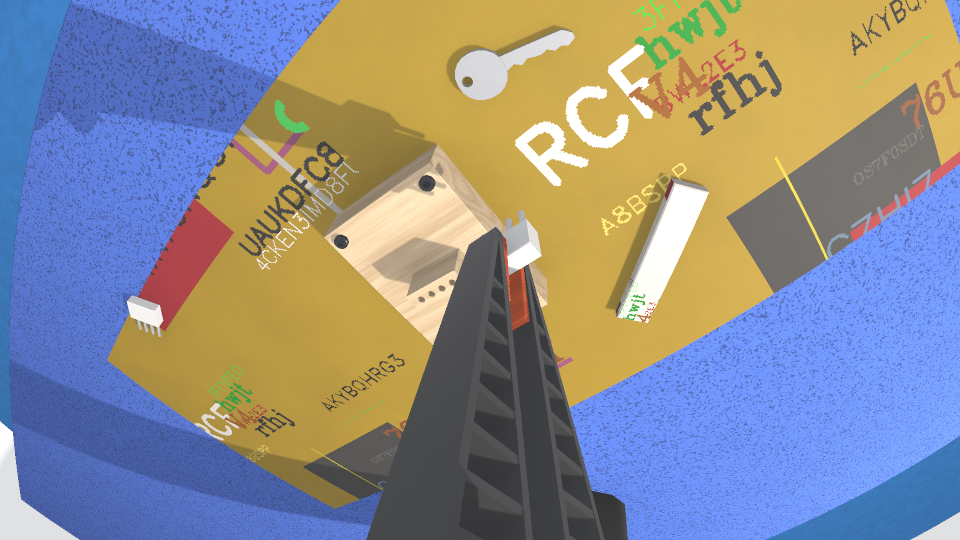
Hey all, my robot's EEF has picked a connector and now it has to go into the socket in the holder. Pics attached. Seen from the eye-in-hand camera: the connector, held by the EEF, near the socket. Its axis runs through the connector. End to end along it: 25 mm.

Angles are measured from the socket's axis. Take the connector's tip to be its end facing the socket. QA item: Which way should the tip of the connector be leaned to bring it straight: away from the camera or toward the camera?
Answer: The tip should be leaned 3.0° toward the camera.

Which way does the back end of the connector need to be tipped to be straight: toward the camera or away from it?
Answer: The back end needs to be tipped away from the camera.

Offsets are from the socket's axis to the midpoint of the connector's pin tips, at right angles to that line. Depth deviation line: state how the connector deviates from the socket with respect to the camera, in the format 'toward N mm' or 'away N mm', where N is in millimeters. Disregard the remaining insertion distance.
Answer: toward 35.9 mm

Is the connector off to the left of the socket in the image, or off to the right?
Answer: It's off to the right.

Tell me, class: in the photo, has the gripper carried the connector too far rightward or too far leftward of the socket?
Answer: It has carried it too far rightward.

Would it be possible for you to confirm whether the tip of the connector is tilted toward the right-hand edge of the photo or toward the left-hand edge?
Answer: It is tilted toward the left-hand edge.
